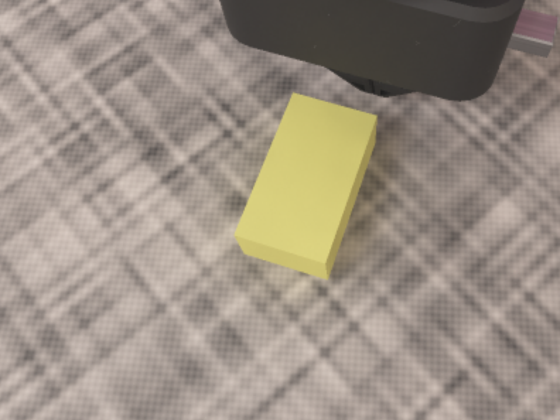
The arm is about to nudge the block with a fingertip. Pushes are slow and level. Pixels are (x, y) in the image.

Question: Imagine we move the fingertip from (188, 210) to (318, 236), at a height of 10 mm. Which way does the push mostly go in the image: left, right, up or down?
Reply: right

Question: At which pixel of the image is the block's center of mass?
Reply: (310, 185)

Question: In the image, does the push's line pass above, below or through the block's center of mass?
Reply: Below it

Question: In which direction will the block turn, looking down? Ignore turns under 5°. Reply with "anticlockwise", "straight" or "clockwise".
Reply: anticlockwise
